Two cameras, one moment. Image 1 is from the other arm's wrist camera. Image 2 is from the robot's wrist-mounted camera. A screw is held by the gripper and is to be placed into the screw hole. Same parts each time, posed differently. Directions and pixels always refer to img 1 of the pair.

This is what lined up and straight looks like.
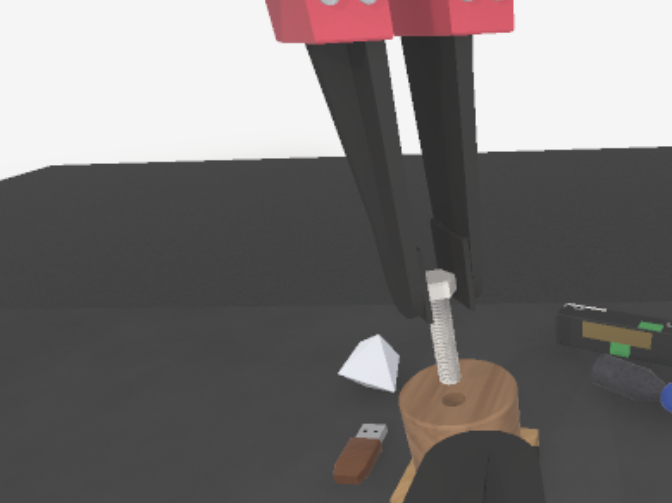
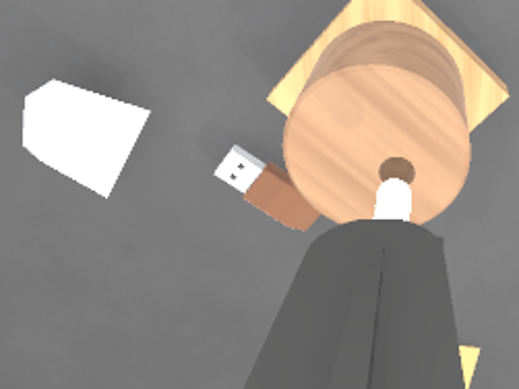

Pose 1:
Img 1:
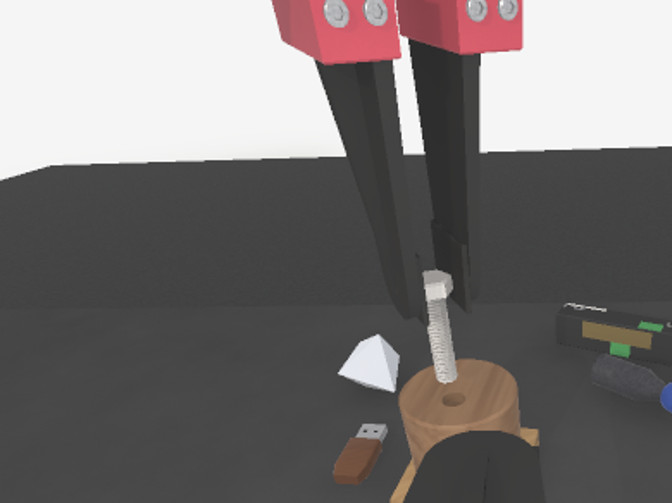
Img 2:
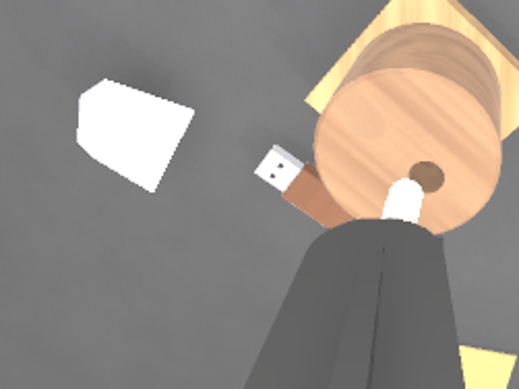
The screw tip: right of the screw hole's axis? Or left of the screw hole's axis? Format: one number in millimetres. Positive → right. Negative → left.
-1.1

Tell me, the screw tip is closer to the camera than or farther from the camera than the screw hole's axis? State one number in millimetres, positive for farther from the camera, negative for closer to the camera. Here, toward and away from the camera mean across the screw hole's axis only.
3.7

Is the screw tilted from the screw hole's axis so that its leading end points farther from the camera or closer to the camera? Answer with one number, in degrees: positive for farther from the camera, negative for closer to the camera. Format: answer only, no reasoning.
0

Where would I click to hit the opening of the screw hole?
[453, 399]

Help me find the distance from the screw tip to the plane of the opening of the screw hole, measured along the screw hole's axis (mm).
8.0 mm

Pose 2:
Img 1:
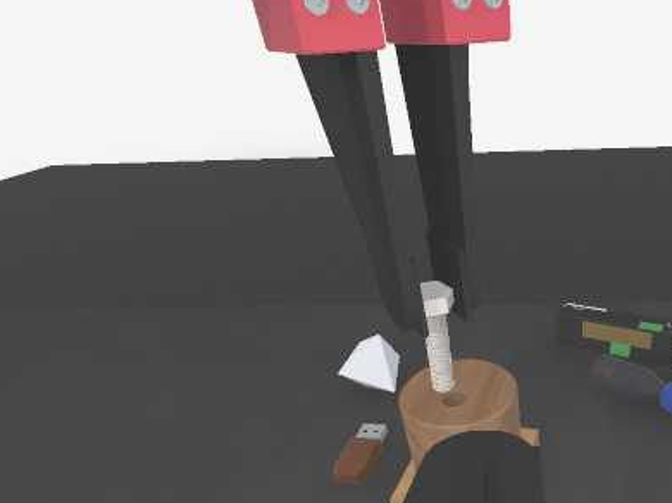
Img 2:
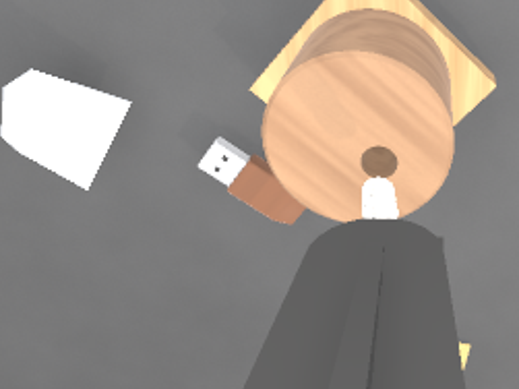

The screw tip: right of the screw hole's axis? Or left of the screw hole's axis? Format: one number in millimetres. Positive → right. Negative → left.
-2.9

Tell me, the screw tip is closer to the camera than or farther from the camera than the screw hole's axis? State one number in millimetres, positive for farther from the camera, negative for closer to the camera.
-1.3

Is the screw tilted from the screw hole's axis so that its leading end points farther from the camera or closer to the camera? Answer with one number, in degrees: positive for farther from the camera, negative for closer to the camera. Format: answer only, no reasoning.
7

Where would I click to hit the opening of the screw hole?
[453, 399]

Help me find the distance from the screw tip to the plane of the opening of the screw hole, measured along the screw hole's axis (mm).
8.1 mm

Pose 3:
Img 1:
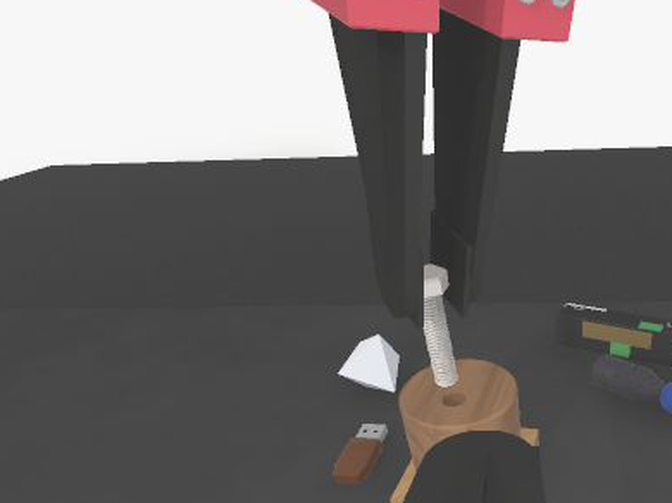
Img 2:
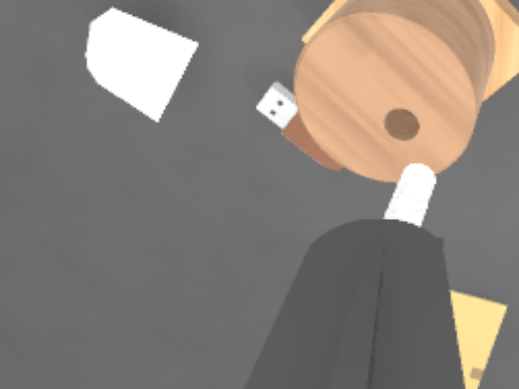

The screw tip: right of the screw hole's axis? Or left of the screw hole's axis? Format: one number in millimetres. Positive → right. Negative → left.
-1.4

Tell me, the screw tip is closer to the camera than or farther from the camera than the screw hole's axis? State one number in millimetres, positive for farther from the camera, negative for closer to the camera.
-8.9

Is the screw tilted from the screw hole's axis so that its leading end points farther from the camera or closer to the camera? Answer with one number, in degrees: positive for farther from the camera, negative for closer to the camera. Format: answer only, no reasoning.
1

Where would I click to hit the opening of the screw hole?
[453, 399]

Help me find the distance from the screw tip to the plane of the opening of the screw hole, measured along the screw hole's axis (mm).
15.1 mm

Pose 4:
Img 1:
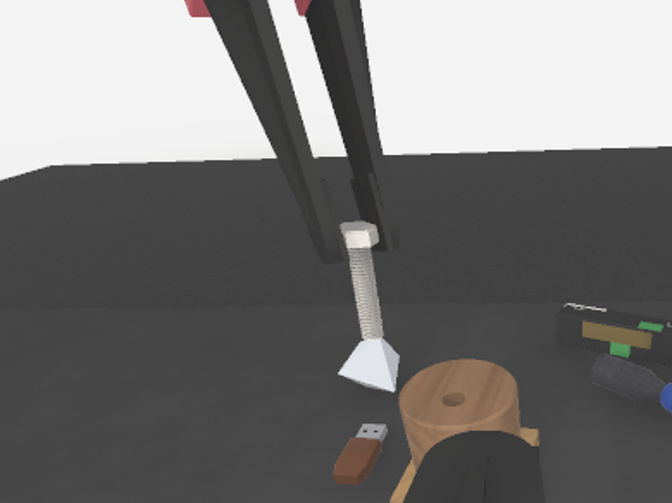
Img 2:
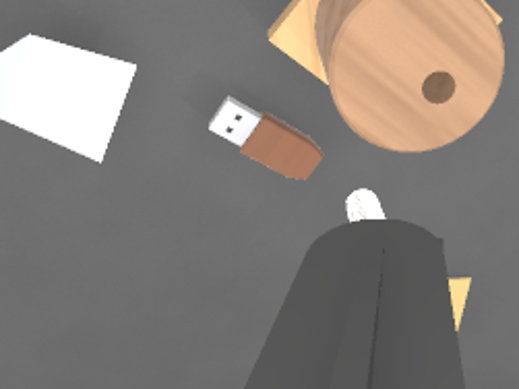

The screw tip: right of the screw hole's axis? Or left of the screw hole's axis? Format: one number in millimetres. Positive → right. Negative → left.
-24.4

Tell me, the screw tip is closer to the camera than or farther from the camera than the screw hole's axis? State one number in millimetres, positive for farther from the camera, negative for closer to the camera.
18.9

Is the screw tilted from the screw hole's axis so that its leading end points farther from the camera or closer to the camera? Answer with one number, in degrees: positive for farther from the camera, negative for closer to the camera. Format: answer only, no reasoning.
-1

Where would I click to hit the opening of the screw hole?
[453, 399]

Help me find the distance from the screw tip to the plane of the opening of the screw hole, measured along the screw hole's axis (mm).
22.7 mm
